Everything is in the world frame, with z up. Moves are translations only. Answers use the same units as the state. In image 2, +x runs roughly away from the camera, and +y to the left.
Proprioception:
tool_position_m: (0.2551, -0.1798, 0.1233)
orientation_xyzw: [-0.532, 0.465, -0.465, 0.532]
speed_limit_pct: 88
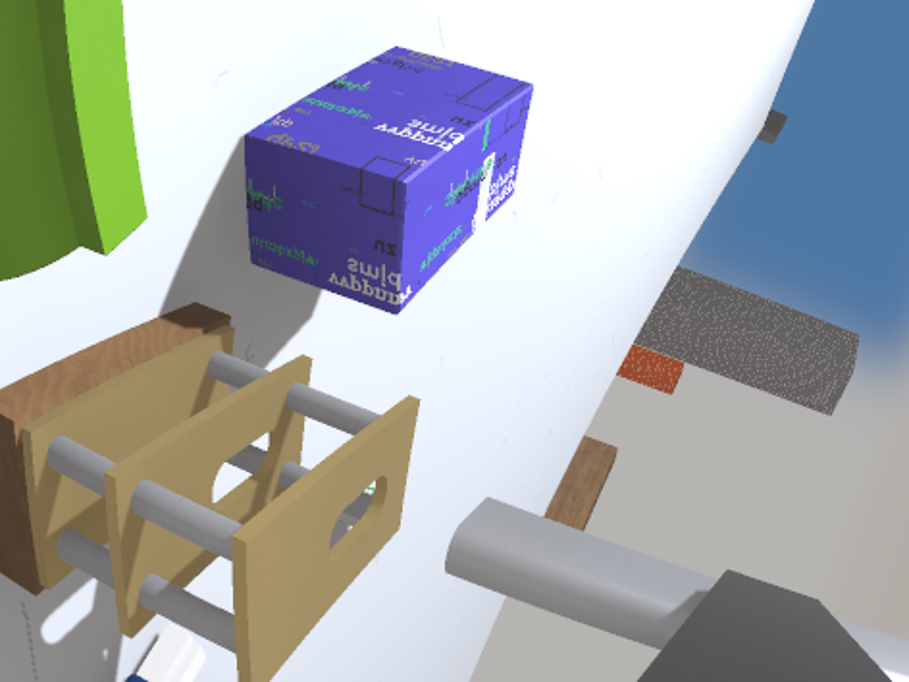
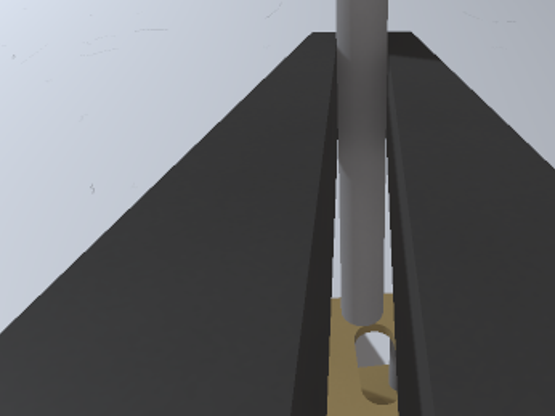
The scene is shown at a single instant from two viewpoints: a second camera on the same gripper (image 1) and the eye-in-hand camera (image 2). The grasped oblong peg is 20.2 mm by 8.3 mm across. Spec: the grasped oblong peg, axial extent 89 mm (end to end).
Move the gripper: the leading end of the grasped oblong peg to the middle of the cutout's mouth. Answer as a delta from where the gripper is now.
(-0.0015, -0.0036, -0.0189)
